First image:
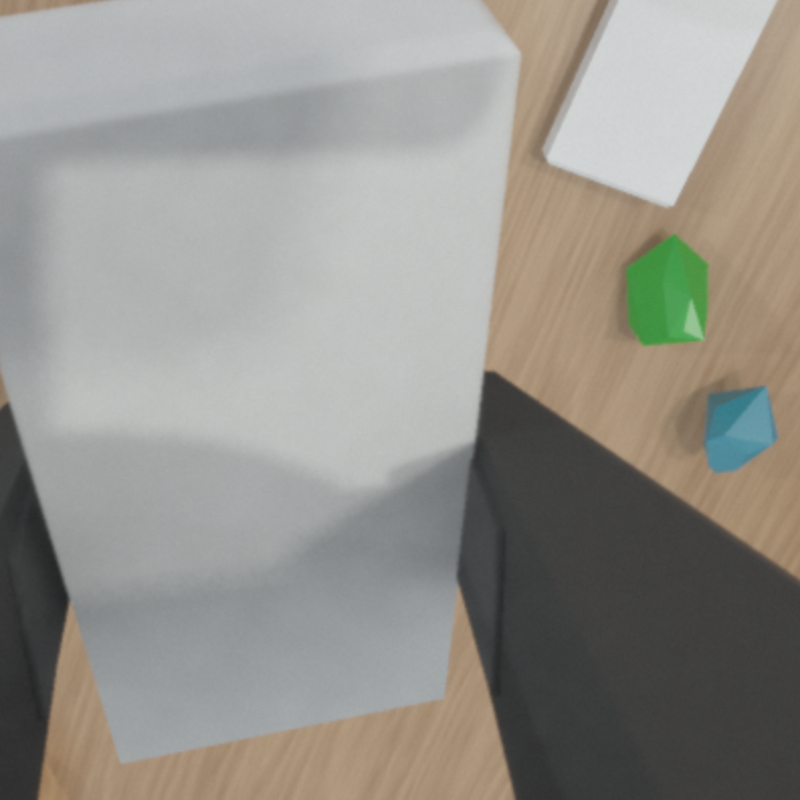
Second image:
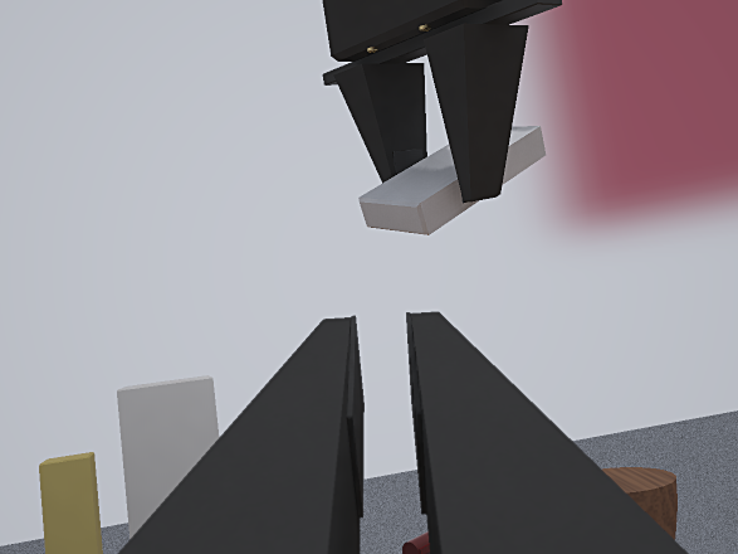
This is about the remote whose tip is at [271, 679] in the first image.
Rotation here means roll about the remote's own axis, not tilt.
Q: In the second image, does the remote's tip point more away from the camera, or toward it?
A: toward
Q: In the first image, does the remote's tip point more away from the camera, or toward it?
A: away
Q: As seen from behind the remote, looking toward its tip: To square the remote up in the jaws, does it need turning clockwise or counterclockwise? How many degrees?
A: 9 deg clockwise
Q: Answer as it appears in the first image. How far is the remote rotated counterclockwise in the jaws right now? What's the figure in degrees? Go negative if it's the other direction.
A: 9
